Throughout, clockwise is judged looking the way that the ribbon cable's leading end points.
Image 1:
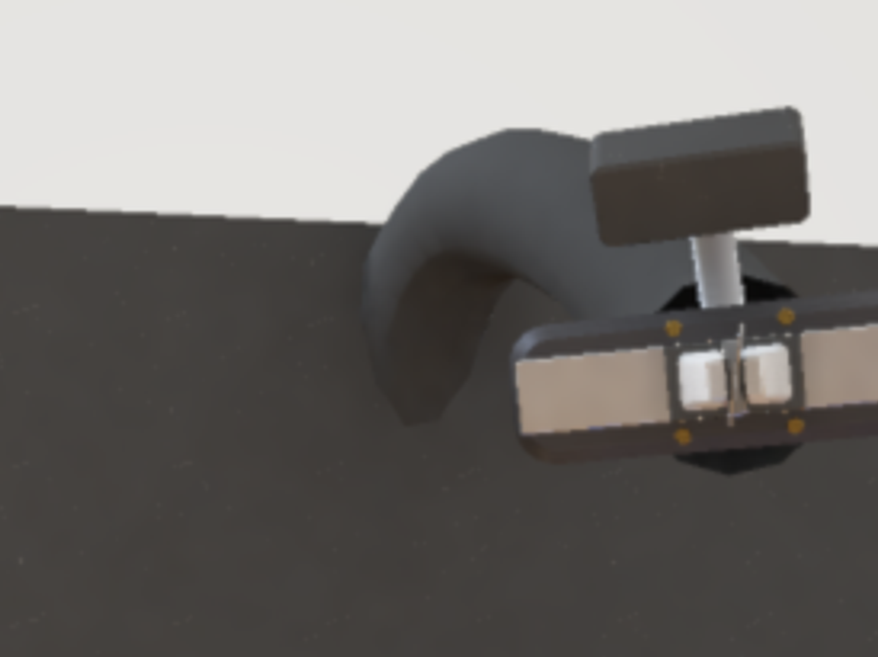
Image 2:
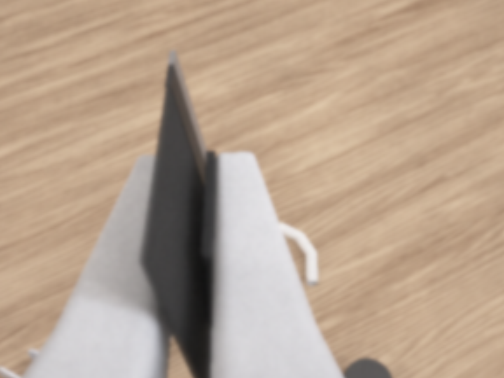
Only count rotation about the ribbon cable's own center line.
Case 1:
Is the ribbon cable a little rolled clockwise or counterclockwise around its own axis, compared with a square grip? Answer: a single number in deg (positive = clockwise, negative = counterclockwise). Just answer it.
-12

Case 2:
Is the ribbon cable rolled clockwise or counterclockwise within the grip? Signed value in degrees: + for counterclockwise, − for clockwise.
12

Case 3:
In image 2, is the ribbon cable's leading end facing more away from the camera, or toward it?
Away

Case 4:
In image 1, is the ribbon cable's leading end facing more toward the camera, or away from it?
Toward
